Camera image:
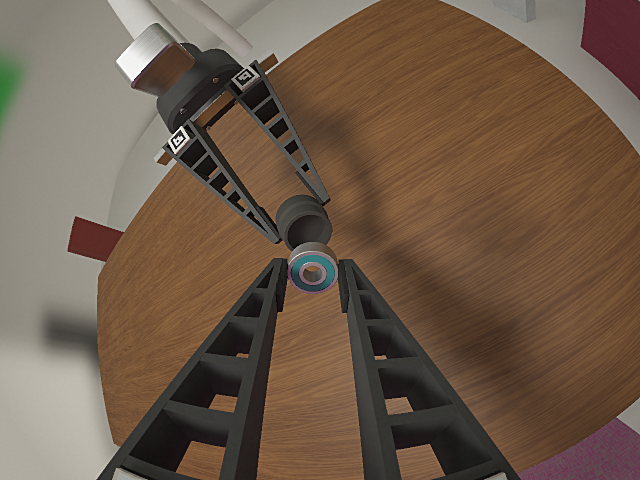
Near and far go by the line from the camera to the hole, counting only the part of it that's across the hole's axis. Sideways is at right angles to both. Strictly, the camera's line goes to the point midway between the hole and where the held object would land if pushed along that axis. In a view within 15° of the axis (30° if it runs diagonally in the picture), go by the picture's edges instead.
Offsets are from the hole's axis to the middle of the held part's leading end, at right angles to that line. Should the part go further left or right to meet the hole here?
right

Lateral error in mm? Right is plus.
-4.8 mm

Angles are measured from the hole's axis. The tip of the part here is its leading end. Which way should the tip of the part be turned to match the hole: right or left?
Left

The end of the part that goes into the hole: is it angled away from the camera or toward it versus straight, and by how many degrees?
Away from the camera, 11°

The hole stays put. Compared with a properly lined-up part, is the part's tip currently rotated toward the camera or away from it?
The tip is rotated 11° away from the camera.
